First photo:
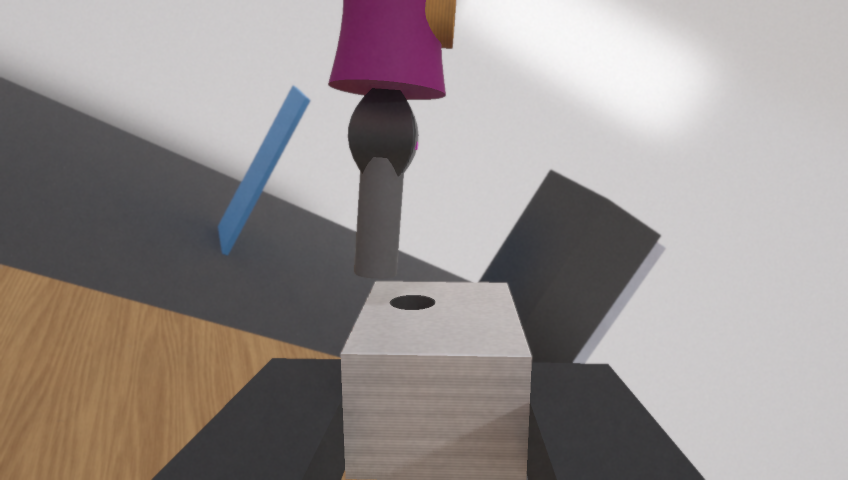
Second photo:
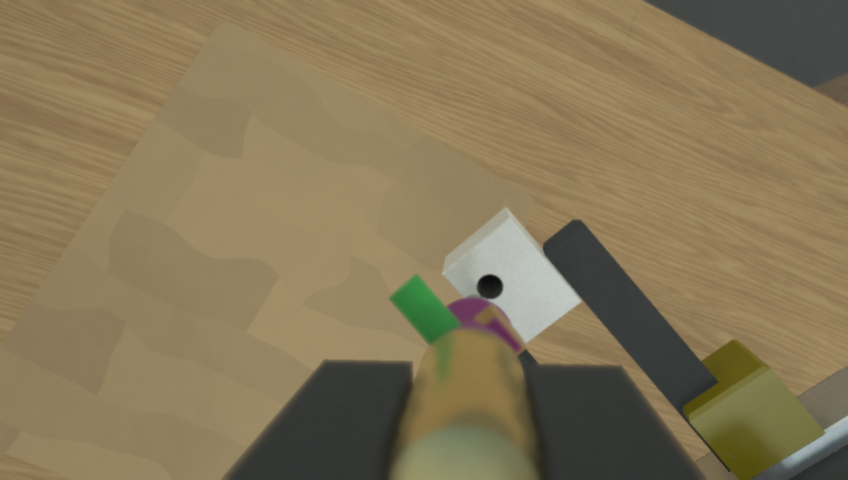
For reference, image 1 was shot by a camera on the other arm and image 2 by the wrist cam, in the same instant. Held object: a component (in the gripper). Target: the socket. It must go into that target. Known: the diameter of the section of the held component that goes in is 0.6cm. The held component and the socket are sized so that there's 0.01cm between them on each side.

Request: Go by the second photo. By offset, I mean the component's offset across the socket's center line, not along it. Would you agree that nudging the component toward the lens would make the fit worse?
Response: No

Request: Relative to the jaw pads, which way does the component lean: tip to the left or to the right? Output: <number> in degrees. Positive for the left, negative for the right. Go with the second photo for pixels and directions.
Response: 0

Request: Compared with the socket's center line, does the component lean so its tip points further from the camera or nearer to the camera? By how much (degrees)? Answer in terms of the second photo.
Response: 7° further

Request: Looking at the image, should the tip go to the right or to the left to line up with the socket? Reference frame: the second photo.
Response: right

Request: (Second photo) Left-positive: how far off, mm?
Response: 4 mm
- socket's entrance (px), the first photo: [412, 302]
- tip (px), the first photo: [375, 274]
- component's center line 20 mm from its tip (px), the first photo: [384, 129]
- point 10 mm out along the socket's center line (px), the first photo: [412, 233]
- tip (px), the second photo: [474, 306]
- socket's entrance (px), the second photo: [489, 286]
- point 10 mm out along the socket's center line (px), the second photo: [491, 301]
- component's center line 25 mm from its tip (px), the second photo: [472, 338]
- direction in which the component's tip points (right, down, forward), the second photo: [0.09, -0.11, 0.99]
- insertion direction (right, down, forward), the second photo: [0.08, -0.23, 0.97]
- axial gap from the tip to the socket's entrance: 4 mm
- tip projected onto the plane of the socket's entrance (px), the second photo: [474, 300]
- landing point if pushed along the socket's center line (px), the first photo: [376, 302]

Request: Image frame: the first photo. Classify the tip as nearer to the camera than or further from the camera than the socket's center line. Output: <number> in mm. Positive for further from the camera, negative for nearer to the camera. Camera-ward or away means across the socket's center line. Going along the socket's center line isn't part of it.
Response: 0

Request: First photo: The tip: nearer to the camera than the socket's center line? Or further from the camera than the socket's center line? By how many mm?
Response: 0 mm

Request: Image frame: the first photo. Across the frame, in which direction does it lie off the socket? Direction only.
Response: left

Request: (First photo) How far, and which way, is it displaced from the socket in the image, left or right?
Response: 5 mm left
